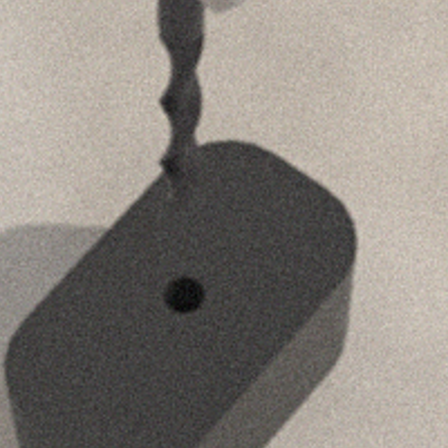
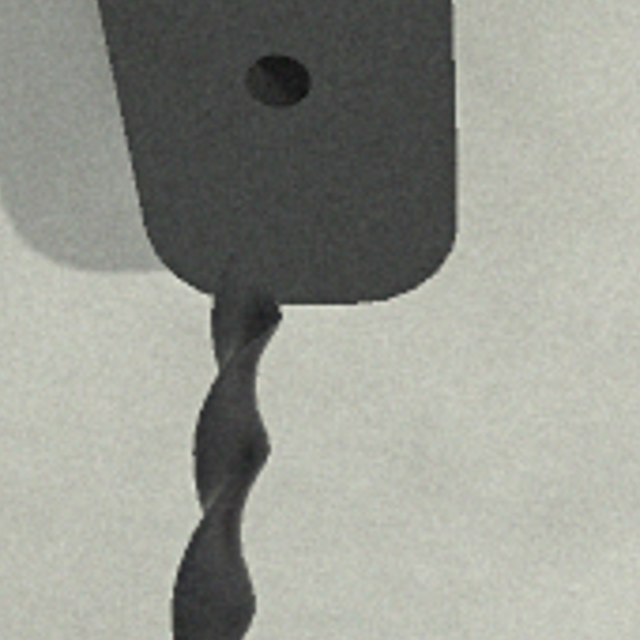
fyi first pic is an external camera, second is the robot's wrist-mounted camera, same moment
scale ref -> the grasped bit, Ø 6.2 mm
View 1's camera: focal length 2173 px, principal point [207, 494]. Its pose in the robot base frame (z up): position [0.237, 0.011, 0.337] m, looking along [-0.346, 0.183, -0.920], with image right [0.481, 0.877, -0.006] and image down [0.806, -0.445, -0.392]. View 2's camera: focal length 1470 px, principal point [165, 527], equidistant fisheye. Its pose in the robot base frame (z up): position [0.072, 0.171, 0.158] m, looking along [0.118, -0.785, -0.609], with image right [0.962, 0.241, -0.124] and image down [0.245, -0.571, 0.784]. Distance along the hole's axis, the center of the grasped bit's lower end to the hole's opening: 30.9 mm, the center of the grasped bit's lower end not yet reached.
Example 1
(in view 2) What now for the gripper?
It's lined up and straight, so slide it straight in.
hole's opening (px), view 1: [184, 295]
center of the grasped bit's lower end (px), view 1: [179, 193]
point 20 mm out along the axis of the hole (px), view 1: [181, 232]
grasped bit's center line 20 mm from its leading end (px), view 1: [180, 117]
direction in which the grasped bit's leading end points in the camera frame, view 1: [-0.02, 0.40, 0.92]
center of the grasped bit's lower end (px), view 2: [250, 279]
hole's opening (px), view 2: [278, 81]
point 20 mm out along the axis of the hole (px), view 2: [263, 202]
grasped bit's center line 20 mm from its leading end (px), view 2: [232, 446]
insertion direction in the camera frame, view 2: [0.12, -0.78, 0.61]
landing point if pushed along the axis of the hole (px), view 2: [275, 81]
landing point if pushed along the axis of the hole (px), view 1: [182, 294]
